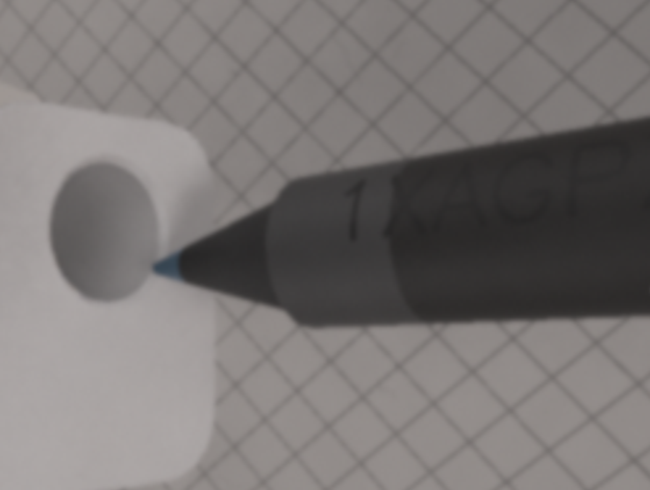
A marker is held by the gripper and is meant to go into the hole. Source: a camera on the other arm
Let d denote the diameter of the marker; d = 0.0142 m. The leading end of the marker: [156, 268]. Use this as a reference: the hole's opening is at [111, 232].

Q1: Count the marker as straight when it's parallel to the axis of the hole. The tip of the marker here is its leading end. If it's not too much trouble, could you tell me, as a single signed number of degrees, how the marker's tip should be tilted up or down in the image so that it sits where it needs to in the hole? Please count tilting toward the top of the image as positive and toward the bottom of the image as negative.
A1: +2°

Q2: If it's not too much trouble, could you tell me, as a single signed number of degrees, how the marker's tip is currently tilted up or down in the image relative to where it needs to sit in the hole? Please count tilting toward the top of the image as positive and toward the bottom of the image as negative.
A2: -2°

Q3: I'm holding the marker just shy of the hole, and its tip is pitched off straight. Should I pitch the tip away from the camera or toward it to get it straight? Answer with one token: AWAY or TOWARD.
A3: AWAY

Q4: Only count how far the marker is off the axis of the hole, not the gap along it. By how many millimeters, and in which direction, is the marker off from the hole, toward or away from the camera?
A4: 6 mm away from the camera
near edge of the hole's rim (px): [54, 235]
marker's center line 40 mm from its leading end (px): [542, 228]
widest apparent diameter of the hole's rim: 141 px
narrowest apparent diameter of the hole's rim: 109 px
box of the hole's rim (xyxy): [54, 161, 163, 301]
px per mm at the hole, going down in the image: 9.6
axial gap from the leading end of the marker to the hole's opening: 0 mm
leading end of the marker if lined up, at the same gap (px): [113, 232]
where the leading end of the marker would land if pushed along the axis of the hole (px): [154, 268]
